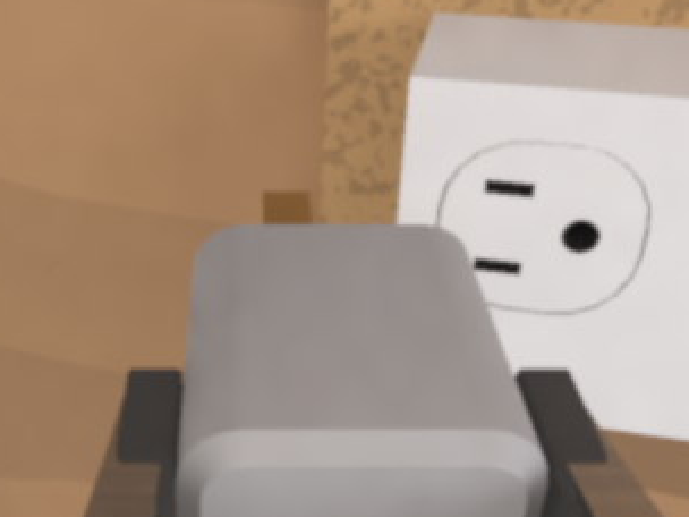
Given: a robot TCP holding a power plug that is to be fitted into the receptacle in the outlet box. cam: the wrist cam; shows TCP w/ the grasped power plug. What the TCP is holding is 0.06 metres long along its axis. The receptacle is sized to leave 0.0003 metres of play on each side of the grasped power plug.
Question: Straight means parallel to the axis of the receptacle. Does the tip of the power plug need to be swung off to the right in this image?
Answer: Yes.
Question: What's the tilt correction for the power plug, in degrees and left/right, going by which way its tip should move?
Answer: 14.6° right
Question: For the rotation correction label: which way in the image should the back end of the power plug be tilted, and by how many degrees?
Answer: Left, 14.6°
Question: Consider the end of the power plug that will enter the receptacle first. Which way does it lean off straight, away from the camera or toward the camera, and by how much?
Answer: Away from the camera, 1.9°
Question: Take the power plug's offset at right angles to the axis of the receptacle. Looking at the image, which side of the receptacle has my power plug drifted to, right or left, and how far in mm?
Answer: Left, 30 mm
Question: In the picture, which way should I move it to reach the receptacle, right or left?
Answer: right
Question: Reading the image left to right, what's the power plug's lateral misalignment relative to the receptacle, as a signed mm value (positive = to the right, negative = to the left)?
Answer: -30 mm
